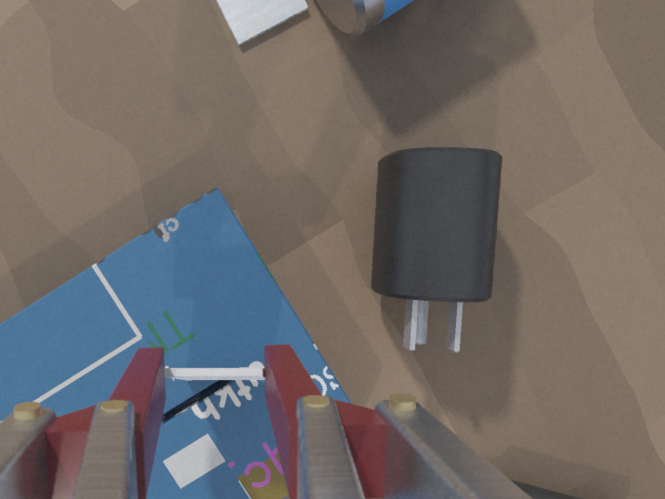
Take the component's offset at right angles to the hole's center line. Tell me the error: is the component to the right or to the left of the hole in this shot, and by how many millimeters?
To the right, 8.9 millimeters
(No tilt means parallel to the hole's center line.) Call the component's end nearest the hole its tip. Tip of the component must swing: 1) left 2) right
1
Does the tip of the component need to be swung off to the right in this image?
No.
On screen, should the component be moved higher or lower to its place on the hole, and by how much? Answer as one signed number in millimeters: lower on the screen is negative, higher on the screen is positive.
-7.2 mm
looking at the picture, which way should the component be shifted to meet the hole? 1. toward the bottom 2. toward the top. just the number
1
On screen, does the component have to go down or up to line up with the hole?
Down
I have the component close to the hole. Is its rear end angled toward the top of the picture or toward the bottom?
Top
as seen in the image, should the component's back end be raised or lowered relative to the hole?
it should be lowered.
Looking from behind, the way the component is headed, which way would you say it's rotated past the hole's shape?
Clockwise.
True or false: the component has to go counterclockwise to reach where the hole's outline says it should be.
True.
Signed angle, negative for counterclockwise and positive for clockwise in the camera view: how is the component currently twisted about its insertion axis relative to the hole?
31°
